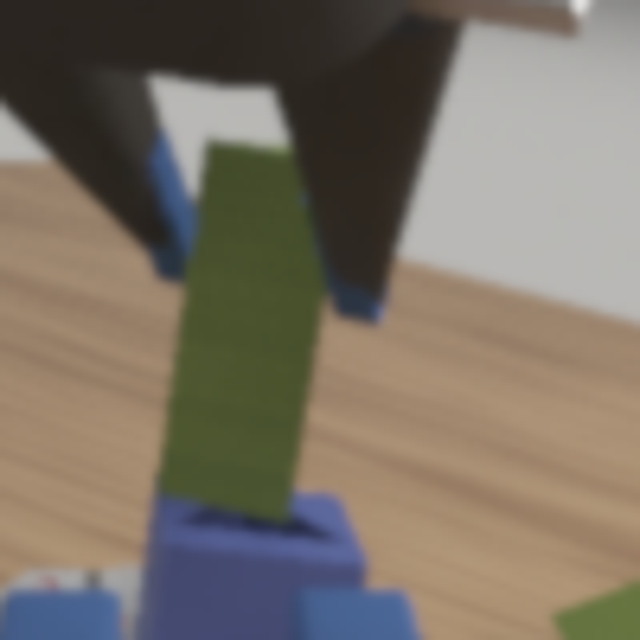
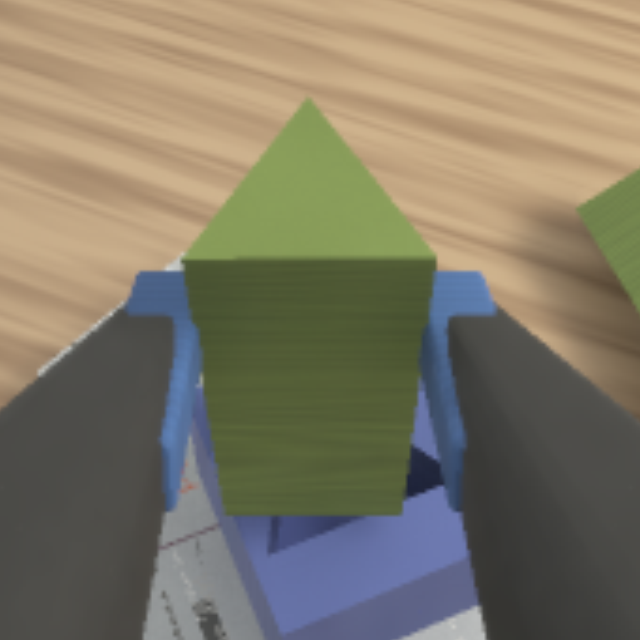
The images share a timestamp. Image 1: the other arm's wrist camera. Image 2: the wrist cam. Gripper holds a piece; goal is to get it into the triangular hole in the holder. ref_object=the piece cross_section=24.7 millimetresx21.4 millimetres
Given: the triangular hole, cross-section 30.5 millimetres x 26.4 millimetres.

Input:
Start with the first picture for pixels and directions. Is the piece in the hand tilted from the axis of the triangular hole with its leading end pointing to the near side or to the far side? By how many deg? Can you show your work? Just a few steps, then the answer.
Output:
If it were straight, the piece would be seen about 73° from end-on
It's seen about 77° from end-on
Its top leans 77 - 73 = 4° to the far side, so its leading end points to the near side
So: Near side, 4 degrees
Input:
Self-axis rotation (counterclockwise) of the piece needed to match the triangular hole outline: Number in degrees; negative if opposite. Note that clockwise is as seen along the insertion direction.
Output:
23
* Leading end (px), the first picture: (233, 501)
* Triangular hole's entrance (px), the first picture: (257, 517)
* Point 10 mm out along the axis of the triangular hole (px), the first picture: (265, 463)
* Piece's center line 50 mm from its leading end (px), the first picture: (277, 214)
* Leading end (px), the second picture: (312, 469)
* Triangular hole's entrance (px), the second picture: (340, 463)
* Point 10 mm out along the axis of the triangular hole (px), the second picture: (343, 434)
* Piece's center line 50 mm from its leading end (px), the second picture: (309, 263)
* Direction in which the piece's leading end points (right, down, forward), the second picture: [0.01, 0.56, 0.83]
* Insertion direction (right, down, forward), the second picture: [0.00, 0.51, 0.86]
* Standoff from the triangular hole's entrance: 2.6 mm
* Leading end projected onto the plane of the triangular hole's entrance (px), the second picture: (312, 476)
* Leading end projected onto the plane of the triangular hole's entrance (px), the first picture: (231, 515)
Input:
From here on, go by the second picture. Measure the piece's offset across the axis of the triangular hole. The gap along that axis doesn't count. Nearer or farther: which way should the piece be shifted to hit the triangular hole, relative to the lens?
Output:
Farther
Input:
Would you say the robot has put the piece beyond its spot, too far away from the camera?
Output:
No
